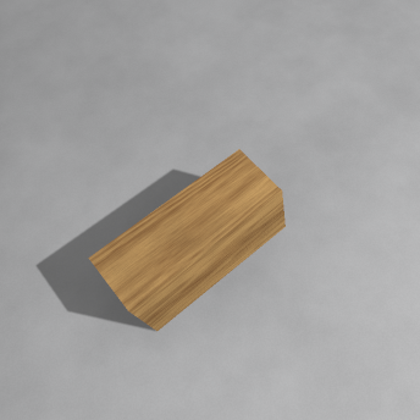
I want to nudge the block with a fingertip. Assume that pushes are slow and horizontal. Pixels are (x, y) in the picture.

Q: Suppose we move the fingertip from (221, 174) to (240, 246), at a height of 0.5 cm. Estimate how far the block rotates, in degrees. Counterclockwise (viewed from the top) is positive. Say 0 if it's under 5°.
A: -41
